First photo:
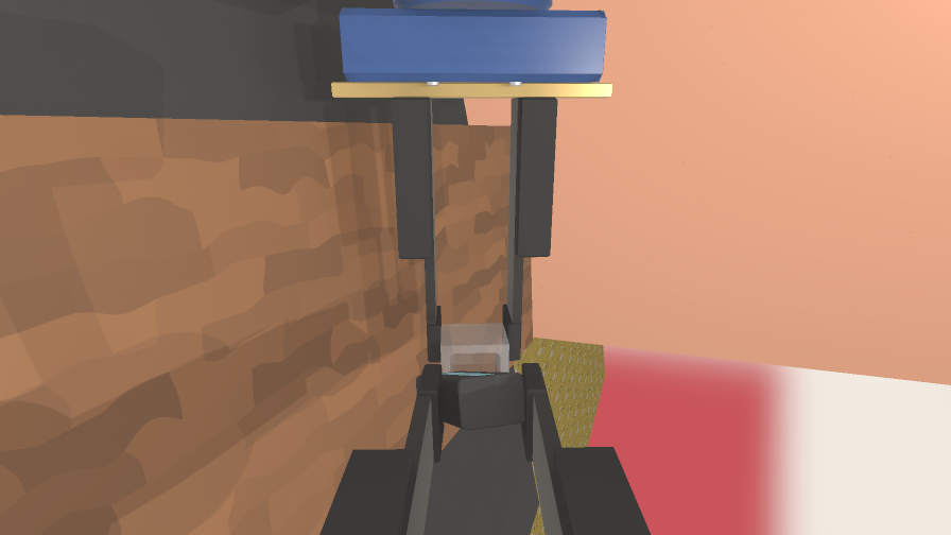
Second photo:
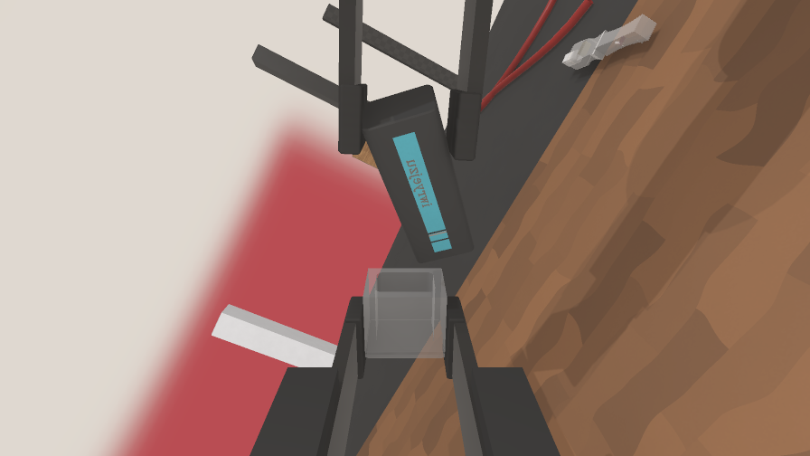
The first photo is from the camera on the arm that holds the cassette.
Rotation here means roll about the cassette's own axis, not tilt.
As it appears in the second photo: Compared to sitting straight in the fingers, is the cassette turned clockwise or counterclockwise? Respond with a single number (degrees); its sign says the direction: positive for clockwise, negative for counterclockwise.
-4

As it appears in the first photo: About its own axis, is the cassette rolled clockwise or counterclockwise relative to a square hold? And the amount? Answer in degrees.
Counterclockwise, 4°

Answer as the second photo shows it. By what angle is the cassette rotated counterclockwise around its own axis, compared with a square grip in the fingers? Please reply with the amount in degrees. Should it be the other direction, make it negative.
4
